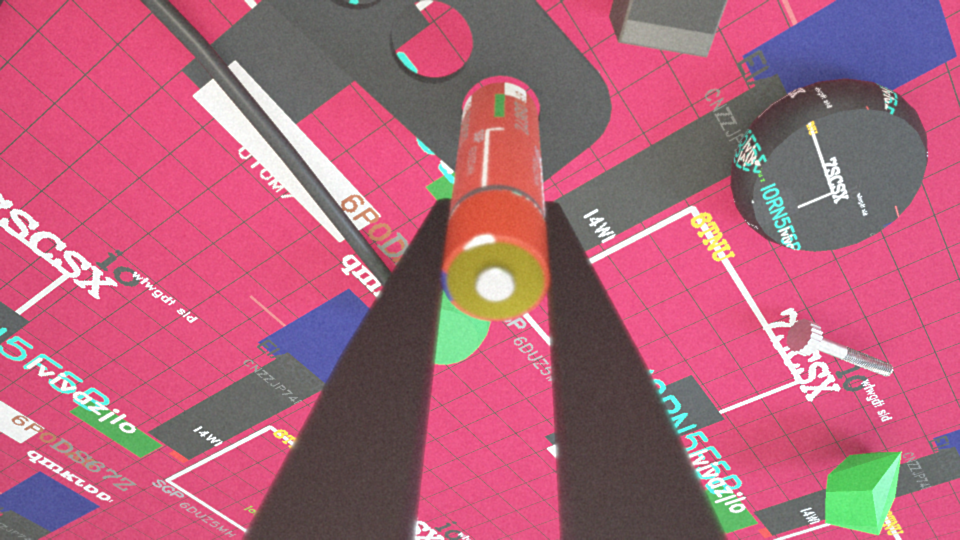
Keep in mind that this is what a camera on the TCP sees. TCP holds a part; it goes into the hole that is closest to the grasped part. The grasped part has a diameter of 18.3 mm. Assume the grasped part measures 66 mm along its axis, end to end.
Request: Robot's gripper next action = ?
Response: It's lined up and straight, so slide it straight in.
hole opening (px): (500,114)
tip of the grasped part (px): (500,117)
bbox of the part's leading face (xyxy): [463, 81, 537, 151]
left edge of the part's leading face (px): (462,116)
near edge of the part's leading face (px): (501,81)
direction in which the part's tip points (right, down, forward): [0.04, -0.60, 0.80]
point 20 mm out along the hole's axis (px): (499,151)
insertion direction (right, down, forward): [0.04, -0.60, 0.80]
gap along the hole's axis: 3.2 mm
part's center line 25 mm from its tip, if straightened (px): (498,167)
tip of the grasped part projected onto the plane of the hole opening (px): (500,112)
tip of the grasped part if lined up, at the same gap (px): (500,119)
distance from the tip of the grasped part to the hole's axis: 0.5 mm
